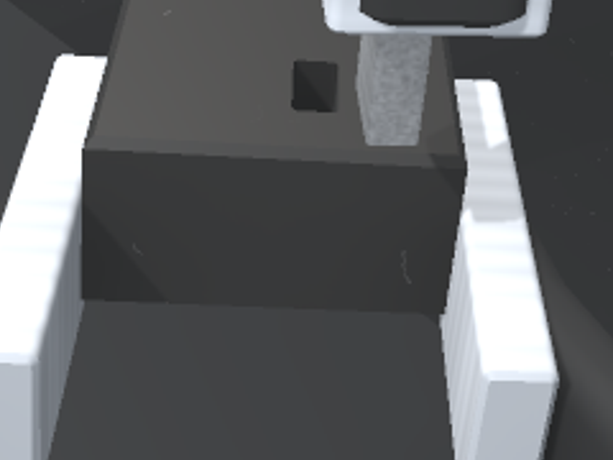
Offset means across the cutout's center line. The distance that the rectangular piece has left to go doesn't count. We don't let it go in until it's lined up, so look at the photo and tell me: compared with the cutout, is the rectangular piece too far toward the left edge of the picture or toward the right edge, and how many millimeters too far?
Toward the right edge, 6.1 mm
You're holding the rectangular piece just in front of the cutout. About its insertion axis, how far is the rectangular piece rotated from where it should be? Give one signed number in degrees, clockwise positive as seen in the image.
-5°
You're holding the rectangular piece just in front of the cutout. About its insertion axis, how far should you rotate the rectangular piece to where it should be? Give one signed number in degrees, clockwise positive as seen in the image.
+5°
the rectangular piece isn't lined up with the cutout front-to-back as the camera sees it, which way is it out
forward, toward the camera
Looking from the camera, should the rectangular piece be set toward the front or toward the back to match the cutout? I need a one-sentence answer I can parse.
It should be set toward the back.
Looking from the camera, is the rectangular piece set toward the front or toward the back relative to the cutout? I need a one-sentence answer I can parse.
It is set toward the front.
